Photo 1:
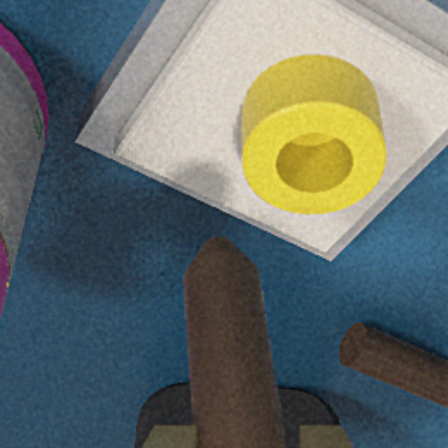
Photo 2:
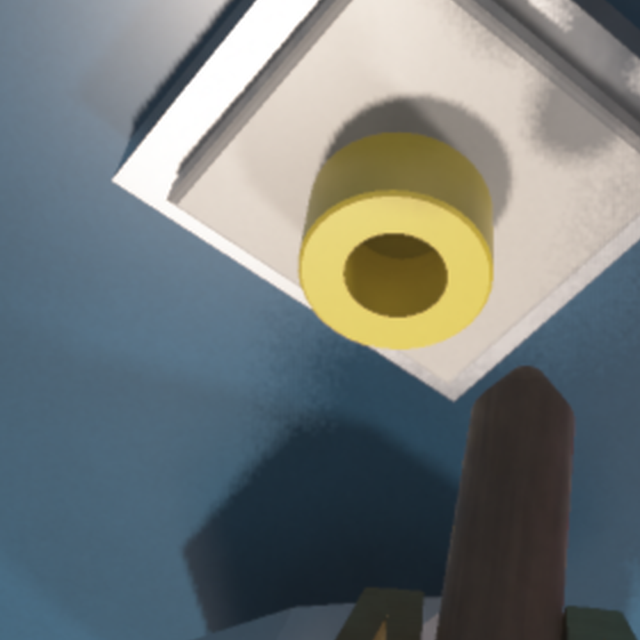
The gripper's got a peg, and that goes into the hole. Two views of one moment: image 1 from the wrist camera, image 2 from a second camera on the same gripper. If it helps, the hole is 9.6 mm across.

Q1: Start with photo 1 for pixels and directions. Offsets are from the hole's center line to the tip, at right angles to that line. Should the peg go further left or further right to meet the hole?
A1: right
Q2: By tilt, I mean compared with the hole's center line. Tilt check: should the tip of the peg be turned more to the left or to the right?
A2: right
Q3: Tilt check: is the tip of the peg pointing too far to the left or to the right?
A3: left
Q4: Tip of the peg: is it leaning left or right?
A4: Left.
